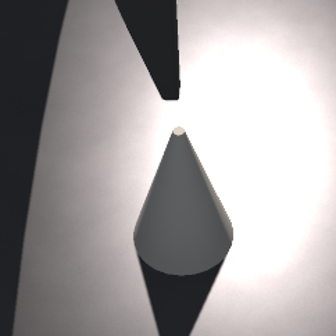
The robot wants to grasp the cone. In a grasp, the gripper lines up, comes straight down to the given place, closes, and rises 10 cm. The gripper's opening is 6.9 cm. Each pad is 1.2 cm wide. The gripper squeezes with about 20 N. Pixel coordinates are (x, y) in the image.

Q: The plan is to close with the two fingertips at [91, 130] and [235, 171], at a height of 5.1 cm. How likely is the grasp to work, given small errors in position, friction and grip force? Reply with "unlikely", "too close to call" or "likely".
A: too close to call
